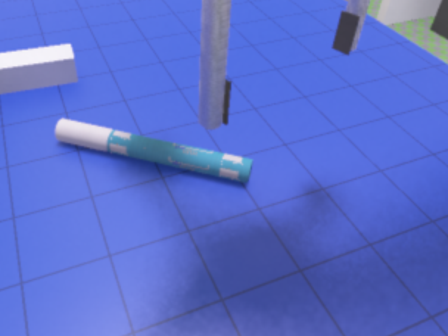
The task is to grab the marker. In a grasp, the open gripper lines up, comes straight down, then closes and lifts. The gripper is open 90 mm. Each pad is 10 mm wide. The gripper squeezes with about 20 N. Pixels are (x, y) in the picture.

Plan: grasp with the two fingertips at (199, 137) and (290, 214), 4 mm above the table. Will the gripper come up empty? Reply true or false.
true
